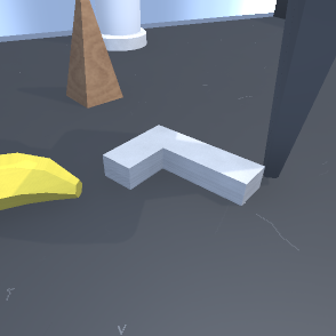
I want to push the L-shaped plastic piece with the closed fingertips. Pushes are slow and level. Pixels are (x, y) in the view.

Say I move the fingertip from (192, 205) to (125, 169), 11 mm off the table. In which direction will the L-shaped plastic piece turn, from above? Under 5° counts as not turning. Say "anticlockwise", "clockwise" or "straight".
clockwise
